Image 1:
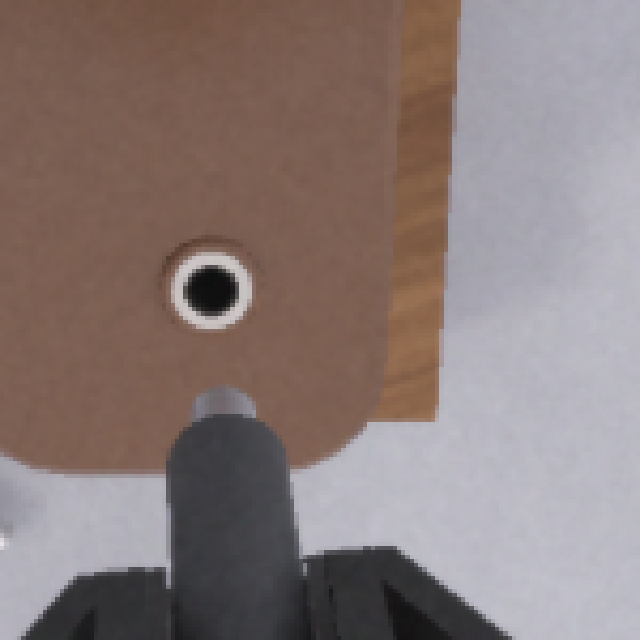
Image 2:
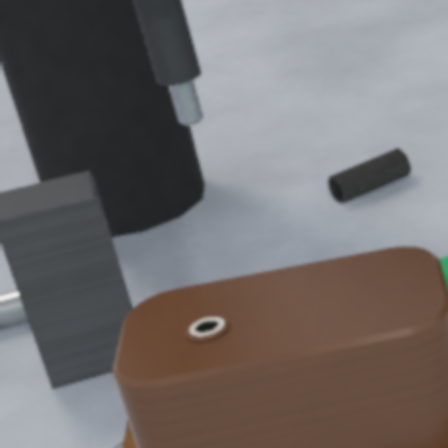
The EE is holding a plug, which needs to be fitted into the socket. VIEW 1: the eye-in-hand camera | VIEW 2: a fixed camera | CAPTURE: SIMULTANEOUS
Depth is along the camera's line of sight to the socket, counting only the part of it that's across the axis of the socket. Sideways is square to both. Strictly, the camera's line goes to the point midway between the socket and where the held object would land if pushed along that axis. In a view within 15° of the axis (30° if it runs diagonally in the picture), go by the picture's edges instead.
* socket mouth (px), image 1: (211, 290)
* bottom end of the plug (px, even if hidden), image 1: (222, 412)
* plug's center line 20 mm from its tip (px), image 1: (231, 519)
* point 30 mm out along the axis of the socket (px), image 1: (221, 403)
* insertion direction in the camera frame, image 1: [-0.05, -0.46, 0.89]
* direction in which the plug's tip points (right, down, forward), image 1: [-0.05, -0.48, 0.88]
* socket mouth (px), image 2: (206, 326)
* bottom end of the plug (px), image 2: (192, 122)
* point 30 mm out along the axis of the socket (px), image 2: (177, 218)
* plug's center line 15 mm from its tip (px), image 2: (174, 60)
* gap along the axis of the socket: 52.8 mm
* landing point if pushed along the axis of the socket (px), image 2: (243, 317)
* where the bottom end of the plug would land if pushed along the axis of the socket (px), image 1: (204, 210)
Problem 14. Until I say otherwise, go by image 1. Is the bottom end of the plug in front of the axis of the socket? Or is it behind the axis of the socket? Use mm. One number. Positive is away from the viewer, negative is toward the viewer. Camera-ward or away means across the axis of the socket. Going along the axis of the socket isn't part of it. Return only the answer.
-8.8
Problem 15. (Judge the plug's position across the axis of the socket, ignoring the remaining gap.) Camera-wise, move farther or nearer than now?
Farther
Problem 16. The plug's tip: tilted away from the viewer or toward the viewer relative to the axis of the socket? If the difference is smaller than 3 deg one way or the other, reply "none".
none
